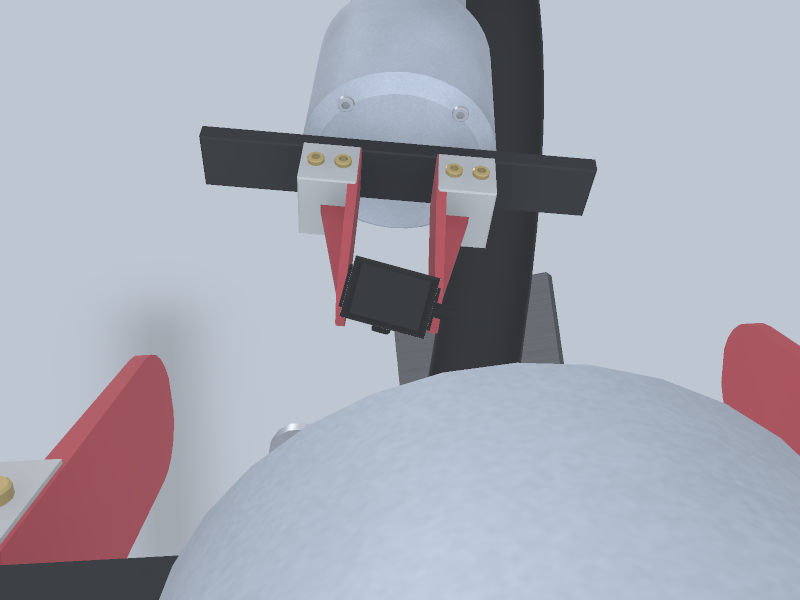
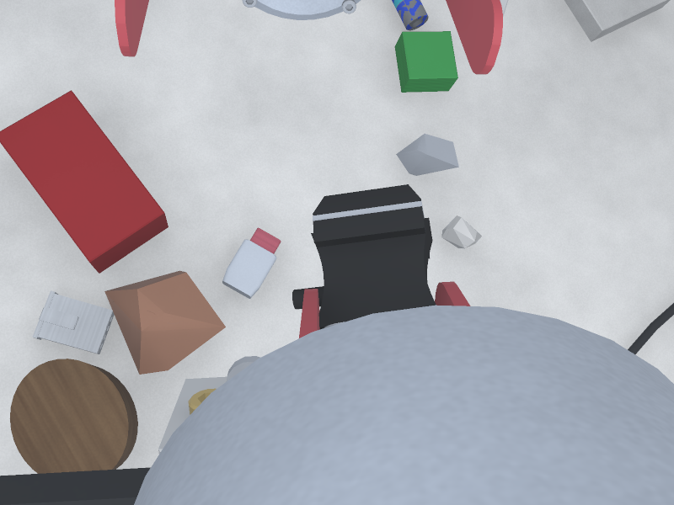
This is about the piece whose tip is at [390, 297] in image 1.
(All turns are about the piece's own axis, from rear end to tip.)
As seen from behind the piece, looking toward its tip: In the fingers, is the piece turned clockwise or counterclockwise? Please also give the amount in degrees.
Counterclockwise, 10.6°
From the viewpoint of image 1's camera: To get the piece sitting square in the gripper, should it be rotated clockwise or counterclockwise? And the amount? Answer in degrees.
Counterclockwise, 10.6°
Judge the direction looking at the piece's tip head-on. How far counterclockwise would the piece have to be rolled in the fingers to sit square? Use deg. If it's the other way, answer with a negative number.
10.6
